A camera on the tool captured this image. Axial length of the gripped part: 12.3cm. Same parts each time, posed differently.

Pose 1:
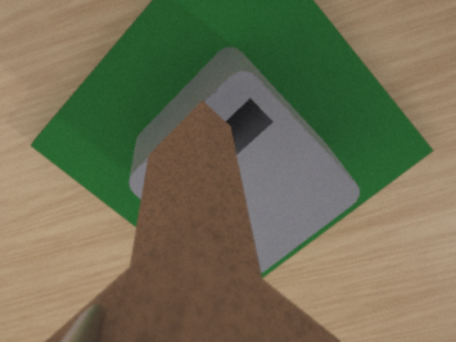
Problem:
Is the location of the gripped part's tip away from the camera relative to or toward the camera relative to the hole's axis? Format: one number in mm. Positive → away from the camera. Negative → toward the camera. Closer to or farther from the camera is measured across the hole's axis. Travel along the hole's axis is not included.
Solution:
-10.3
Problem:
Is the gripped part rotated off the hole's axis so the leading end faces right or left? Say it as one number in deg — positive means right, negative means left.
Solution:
+2
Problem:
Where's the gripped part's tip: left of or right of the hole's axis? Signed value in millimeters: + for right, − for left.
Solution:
-16.7
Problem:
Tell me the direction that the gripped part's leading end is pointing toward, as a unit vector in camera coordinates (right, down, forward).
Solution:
[0.02, -0.55, 0.84]
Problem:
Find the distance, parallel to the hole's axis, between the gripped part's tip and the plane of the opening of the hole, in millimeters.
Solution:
21.5 mm

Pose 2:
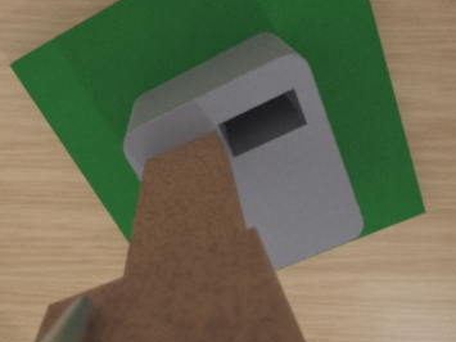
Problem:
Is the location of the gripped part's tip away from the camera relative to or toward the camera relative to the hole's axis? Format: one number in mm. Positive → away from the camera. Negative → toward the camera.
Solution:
+5.5
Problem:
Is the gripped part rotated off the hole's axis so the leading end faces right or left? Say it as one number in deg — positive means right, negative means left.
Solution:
0
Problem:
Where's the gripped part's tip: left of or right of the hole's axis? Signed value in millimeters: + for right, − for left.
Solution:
-27.1
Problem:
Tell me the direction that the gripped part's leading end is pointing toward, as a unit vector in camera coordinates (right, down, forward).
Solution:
[0.02, -0.48, 0.87]
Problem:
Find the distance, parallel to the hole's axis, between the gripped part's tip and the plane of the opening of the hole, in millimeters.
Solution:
1.0 mm

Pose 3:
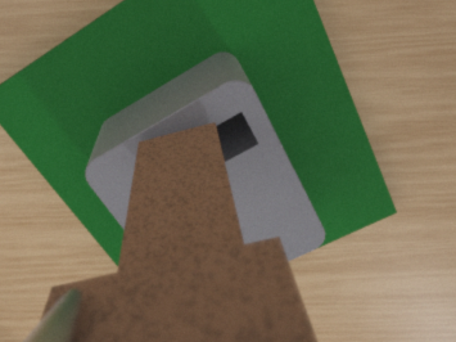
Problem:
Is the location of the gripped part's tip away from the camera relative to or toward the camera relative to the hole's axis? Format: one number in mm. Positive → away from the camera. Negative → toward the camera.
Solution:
-1.9
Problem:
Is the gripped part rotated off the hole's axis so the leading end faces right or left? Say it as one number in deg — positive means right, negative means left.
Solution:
0
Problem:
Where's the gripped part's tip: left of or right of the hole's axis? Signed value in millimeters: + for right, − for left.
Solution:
-11.7
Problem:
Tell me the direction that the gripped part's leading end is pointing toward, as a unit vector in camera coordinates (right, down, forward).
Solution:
[-0.01, -0.52, 0.85]
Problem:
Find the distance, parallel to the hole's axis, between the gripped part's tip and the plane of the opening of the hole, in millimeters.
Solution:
2.9 mm

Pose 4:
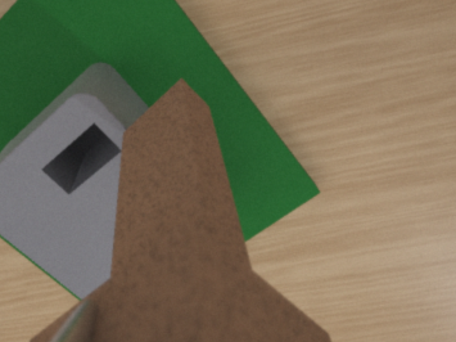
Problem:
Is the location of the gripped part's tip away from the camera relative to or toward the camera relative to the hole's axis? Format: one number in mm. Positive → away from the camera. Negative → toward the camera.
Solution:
-23.2
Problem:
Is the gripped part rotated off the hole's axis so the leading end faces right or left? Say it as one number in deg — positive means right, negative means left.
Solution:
-4
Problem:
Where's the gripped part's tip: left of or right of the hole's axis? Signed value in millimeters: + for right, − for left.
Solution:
+23.9
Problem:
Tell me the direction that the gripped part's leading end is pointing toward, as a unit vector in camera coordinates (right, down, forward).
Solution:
[-0.05, -0.61, 0.79]
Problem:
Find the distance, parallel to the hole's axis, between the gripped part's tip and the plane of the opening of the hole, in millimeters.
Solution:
2.7 mm

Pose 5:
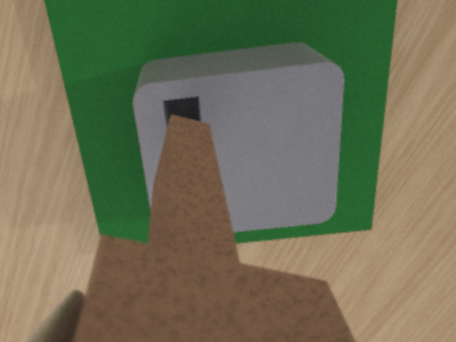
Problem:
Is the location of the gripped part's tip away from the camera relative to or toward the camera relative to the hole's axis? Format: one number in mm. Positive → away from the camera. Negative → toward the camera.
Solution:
+0.9
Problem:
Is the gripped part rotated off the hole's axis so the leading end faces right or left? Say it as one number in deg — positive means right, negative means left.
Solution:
0
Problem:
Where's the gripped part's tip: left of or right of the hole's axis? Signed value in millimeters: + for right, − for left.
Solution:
-2.1
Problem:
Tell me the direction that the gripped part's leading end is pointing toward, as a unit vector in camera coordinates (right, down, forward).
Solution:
[0.00, -0.50, 0.87]
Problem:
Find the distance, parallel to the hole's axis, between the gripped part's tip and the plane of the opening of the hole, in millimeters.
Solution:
19.7 mm

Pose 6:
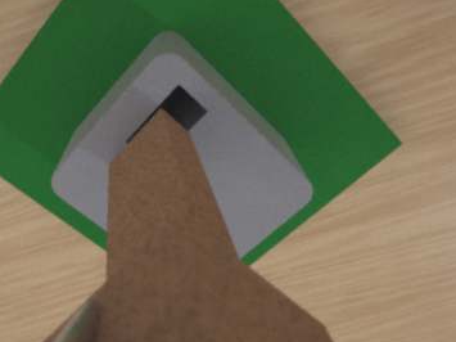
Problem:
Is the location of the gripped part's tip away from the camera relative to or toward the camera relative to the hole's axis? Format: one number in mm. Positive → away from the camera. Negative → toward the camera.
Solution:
+7.0
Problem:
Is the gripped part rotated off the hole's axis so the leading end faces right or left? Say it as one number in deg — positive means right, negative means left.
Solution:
-6
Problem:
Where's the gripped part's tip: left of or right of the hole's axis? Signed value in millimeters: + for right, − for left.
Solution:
-5.4
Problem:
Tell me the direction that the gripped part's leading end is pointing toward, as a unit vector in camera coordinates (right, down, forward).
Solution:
[-0.11, -0.51, 0.85]
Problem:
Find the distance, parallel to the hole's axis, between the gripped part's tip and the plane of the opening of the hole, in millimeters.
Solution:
3.1 mm

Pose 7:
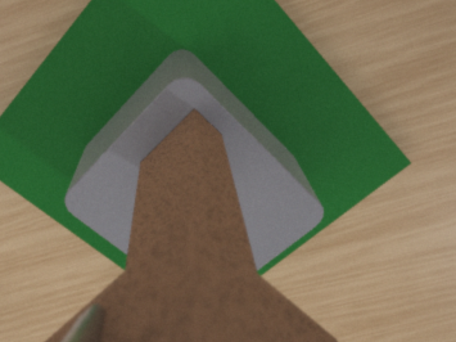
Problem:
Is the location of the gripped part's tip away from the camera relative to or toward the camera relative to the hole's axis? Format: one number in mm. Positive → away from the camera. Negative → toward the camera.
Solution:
0.0
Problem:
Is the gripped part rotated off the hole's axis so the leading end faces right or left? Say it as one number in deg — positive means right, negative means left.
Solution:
0
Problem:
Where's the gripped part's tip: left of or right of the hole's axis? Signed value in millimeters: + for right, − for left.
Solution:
0.0
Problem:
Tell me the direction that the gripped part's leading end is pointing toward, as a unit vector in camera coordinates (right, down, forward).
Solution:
[-0.01, -0.52, 0.85]
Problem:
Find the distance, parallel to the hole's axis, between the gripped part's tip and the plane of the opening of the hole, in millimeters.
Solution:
0.2 mm

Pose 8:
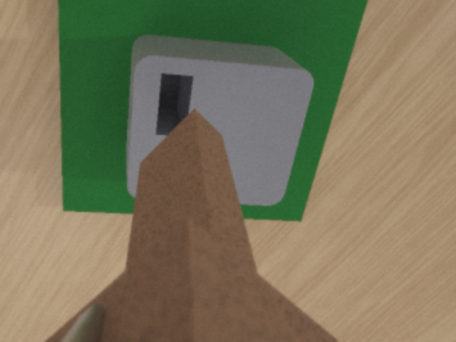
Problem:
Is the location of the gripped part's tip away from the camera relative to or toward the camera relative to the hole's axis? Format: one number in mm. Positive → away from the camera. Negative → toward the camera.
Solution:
-0.9
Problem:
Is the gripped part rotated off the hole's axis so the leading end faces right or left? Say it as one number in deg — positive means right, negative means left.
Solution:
+5
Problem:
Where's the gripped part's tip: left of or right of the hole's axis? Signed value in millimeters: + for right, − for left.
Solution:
-1.9
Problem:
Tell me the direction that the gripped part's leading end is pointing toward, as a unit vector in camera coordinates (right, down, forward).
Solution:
[-0.01, -0.52, 0.85]
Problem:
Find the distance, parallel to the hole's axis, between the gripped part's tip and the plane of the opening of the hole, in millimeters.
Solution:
45.3 mm
